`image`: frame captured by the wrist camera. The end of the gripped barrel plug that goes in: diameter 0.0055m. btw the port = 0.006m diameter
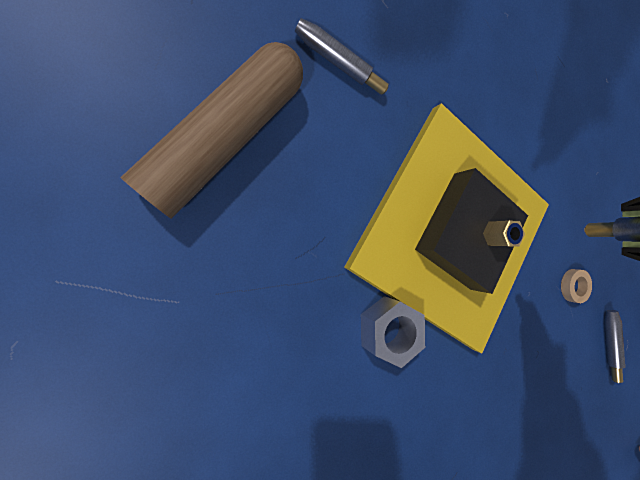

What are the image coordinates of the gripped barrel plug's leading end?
(588,230)

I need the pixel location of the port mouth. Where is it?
(515,233)

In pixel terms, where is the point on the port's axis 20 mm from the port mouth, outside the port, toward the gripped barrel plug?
(563,233)

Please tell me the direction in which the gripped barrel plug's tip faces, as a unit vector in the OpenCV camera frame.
[-0.24, -0.01, 0.97]

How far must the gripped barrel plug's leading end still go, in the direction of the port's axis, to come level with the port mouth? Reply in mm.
20 mm

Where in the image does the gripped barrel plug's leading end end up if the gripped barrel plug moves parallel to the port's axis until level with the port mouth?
(537,231)

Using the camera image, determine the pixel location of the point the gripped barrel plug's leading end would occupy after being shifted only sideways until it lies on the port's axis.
(564,232)

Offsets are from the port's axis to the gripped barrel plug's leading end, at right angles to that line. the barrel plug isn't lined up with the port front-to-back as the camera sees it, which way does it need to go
forward, toward the camera

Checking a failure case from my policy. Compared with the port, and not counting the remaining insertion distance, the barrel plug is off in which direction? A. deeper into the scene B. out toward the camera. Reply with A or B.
A

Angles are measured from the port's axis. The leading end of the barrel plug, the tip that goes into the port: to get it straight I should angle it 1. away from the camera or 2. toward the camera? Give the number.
2

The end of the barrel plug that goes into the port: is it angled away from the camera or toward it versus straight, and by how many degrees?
Away from the camera, 5°

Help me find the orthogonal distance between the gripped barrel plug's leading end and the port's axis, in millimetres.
14 mm
